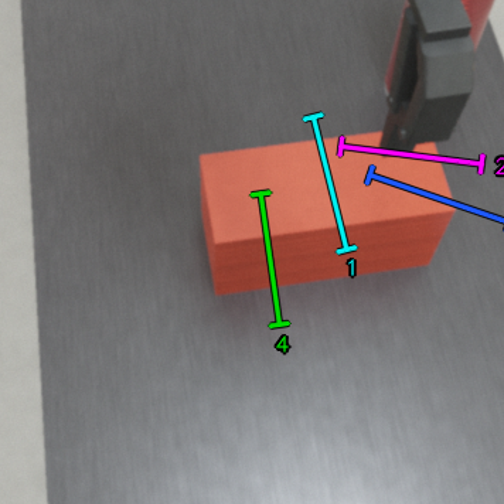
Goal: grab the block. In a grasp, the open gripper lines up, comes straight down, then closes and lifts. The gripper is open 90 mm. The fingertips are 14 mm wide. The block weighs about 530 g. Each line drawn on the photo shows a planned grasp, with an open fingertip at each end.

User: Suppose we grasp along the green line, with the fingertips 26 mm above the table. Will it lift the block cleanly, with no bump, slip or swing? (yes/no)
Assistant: no
